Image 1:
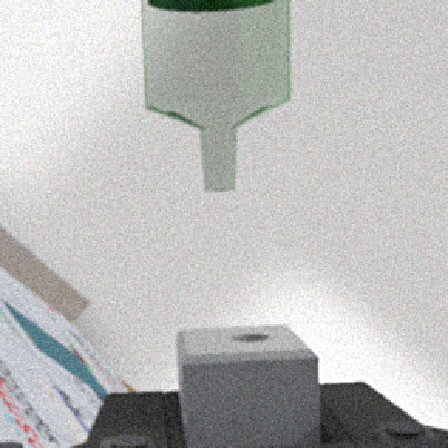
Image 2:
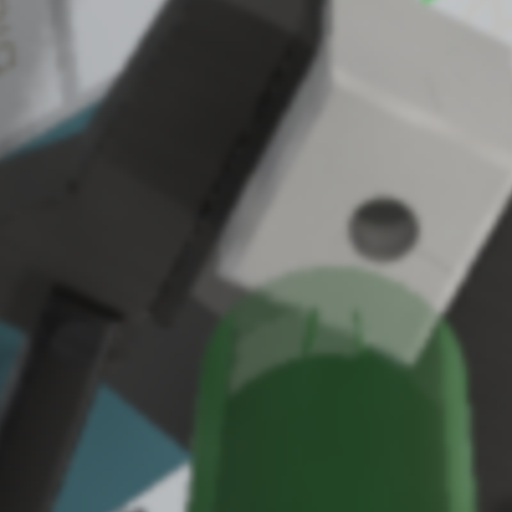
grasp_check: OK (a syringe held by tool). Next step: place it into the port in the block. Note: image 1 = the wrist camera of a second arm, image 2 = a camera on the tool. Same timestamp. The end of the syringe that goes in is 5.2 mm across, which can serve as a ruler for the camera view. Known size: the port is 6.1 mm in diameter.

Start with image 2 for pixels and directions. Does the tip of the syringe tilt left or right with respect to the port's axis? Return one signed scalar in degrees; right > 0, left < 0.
0
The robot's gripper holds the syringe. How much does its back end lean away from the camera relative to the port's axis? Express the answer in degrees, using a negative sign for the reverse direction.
0
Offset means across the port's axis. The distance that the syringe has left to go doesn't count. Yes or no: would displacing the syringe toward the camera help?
No
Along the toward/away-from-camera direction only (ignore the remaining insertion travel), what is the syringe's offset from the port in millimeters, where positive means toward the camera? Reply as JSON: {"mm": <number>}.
{"mm": 0.9}
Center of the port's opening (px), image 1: (249, 337)
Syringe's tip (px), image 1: (220, 191)
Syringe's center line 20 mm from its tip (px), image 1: (215, 37)
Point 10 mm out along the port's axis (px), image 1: (248, 270)
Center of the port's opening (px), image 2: (383, 230)
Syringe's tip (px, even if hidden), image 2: (334, 324)
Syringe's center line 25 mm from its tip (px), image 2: (330, 470)
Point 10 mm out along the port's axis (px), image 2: (384, 277)
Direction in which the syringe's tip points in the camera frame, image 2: [0.00, -0.42, 0.91]
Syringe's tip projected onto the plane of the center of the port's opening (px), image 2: (337, 220)
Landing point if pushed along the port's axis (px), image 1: (224, 340)
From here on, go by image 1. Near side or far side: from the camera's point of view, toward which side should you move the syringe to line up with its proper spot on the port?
Far side
